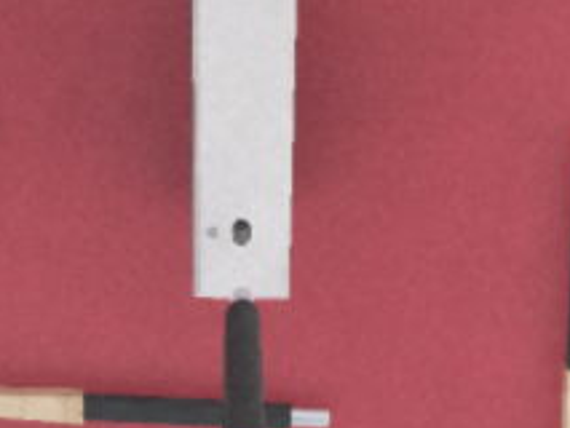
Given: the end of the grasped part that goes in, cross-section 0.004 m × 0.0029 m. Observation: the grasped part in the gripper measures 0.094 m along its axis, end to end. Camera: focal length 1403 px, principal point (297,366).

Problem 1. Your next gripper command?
It's lined up and straight, so guide it straight in.

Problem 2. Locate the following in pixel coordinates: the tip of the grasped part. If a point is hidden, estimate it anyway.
(242,298)

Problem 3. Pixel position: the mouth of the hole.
(241,232)

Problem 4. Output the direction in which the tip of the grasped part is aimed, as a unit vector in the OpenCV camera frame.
[-0.04, -0.41, 0.91]

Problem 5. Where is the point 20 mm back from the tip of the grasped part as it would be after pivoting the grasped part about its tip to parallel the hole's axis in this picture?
(242,353)

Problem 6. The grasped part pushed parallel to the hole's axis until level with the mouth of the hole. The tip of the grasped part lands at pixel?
(241,232)

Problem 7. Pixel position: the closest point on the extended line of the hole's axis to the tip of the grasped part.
(242,298)
